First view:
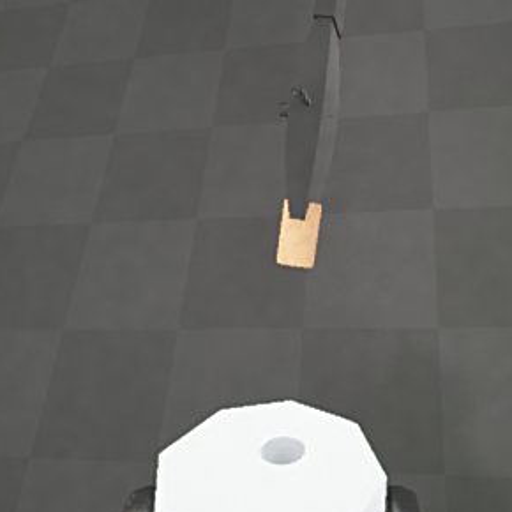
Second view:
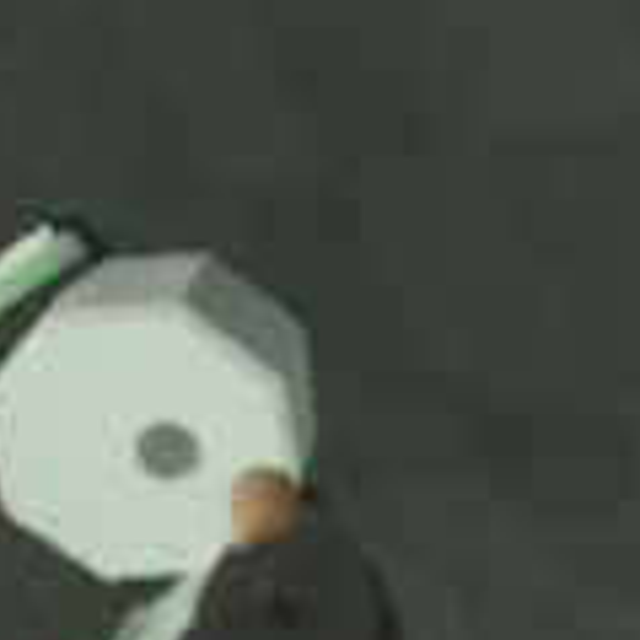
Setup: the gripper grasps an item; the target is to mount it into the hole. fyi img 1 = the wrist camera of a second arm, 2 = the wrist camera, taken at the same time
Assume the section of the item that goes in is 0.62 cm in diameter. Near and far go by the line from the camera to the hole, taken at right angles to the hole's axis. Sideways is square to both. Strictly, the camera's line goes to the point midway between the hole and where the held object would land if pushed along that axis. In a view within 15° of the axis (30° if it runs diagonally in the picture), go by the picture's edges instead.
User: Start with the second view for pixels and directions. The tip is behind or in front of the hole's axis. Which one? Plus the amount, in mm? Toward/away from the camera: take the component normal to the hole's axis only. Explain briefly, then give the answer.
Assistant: The second view: tip at (262, 494), hole at (167, 451)
The first view: tip at (294, 264), hole at (282, 449)
Let g be the gap along the axis, d the offset away from the second view's camera, and s the offset to the right in the second view
s ≈ 10.0 mm
In the second view it looks 0.3 mm out along the axis: 0.5 g + 0.86 d - 0.05 s = 0.3
In the first view it looks 29.5 mm out along the axis: 0.8 g - 0.54 d + 0.27 s = 29.5
Solving: g = 24.5 mm, d = -13.3 mm
Final answer: 13.3 mm in front
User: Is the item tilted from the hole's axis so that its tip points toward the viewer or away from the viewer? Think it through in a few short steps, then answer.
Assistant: Tip at (262, 494)
20 mm back along its center line: (289, 612)
If it were straight, that would be at (222, 620)
The difference has a component of 24.3 px toward the viewer
At about 10.89 px/mm, that's 24.3 / 10.89 = 2.2 mm
Its tail end leans asin(2.2 / 20) = 6° that way, so its tip points away from the viewer
Final answer: Away
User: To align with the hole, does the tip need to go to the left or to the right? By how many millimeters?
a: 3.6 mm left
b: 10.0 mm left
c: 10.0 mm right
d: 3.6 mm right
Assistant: b
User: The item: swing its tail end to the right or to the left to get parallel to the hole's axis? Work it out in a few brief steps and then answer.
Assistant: Tip at (262, 494)
20 mm back along its center line: (289, 612)
If it were straight, that would be at (222, 620)
The difference has a component of 59.9 px to the right
At about 12.85 px/mm, that's 59.9 / 12.85 = 4.7 mm
Its tail end leans asin(4.7 / 20) = 14° that way, so its tip points to the left
Final answer: Left
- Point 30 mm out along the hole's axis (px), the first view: (278, 261)
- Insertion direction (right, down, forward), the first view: [-0.01, 0.94, 0.33]
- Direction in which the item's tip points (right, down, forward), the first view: [-0.14, 0.98, 0.11]
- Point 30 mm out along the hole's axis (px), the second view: (94, 609)
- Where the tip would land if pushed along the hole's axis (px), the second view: (299, 379)
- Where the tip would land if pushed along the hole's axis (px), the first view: (296, 392)
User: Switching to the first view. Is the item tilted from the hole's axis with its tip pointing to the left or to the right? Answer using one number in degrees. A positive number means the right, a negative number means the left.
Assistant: -9
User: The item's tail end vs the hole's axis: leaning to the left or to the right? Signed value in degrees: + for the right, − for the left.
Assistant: 9
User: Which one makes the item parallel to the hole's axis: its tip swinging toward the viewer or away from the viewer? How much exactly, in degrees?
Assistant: 12° away
